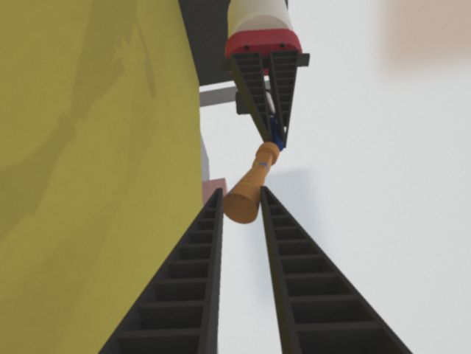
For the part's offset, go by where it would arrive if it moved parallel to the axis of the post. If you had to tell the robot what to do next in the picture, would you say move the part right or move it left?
I'd say move it right.

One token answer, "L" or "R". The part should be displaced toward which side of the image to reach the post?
R

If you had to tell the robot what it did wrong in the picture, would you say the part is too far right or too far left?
I'd say it's too far left.

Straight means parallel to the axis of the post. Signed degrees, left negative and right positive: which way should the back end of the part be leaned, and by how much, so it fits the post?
+20°

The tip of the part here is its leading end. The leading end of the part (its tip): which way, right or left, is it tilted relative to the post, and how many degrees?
Right, 20°
